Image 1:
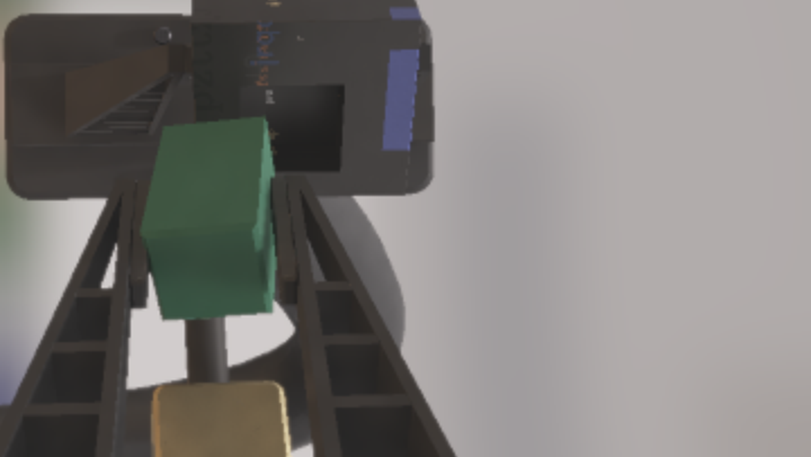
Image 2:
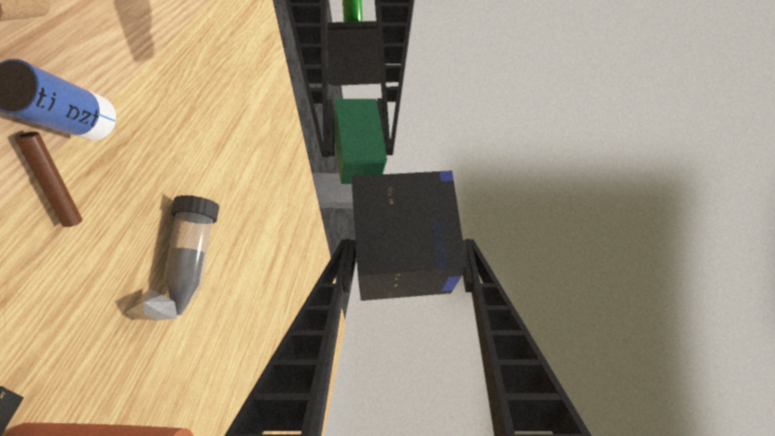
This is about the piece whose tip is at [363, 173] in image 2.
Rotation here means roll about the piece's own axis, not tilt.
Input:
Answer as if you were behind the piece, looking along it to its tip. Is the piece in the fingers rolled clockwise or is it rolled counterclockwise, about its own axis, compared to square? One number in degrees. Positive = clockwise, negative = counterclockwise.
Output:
-8
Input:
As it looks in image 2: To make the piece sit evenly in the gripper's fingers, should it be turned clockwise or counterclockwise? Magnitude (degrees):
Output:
8° counterclockwise
